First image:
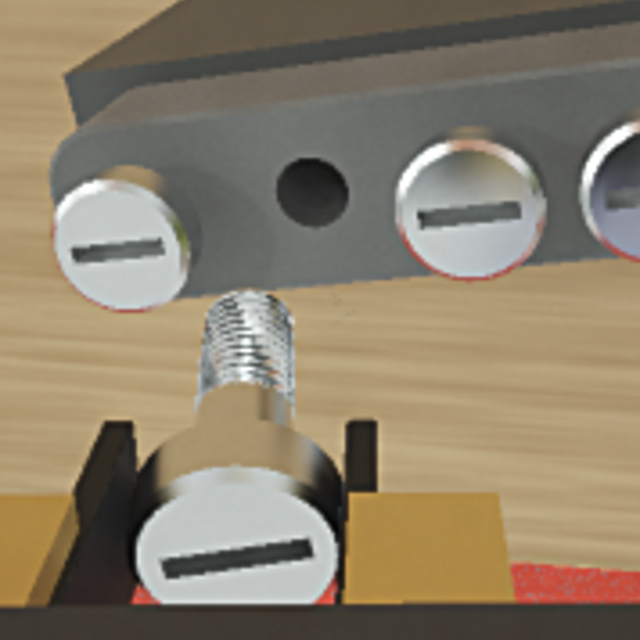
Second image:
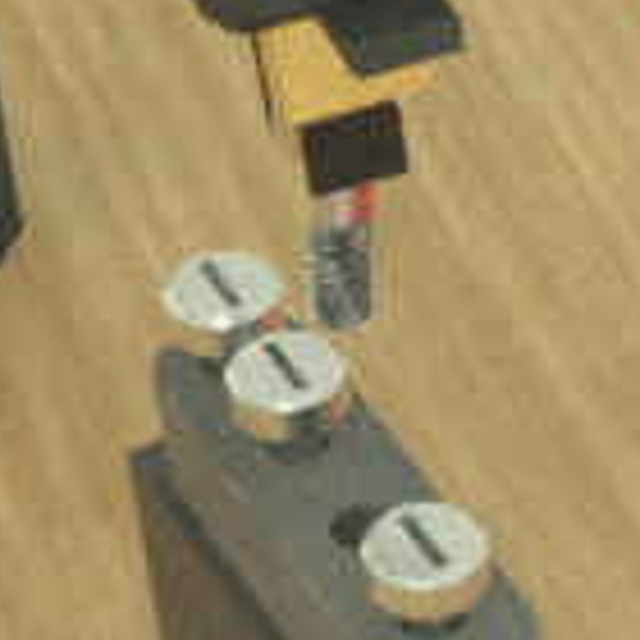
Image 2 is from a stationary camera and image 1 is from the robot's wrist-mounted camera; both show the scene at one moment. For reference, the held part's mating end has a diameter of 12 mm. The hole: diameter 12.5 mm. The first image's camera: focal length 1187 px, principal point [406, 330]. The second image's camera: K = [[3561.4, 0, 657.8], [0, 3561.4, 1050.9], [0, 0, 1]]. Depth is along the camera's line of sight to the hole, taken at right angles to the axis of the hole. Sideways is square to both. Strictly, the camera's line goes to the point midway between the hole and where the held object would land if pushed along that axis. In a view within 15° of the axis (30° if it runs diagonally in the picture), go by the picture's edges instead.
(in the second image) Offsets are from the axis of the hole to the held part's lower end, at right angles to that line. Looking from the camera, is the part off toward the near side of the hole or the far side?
Far side
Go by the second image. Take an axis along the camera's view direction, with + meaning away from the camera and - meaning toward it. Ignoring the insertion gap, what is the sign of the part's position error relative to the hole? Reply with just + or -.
+
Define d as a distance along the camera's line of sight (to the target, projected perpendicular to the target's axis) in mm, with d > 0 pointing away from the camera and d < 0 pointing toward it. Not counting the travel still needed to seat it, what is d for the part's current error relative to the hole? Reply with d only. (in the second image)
1.3
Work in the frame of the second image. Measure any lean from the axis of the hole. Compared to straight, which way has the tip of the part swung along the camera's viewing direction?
Toward the camera
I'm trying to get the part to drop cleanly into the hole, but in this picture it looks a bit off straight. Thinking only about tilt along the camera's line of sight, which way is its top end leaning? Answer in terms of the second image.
Away from the camera
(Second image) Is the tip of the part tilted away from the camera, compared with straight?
No
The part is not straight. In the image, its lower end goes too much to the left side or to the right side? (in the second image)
left
